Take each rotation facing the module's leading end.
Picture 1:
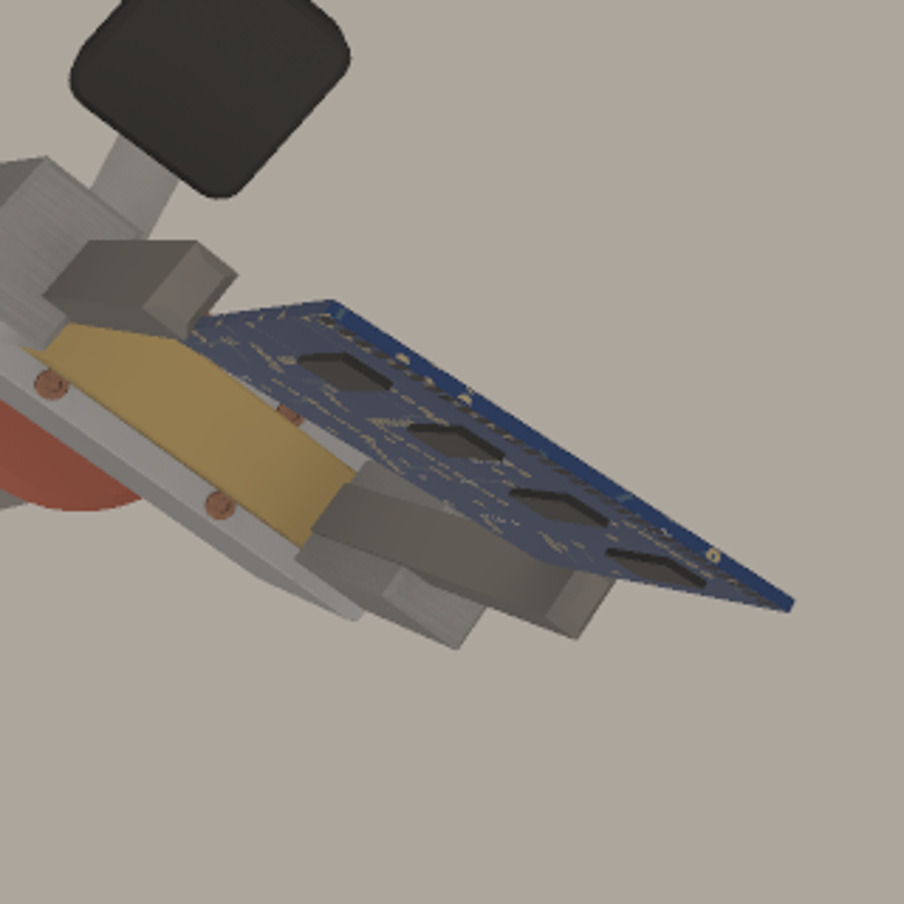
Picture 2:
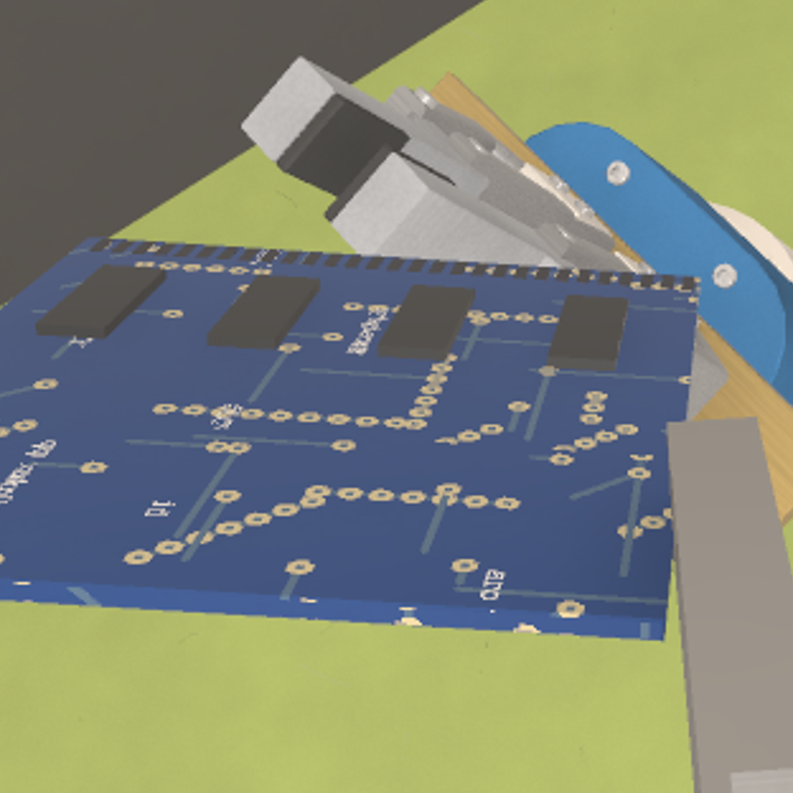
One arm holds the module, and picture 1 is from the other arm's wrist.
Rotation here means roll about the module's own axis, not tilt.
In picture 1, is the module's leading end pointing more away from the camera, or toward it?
toward

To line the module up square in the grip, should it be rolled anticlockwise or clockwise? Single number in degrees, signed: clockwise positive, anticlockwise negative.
5
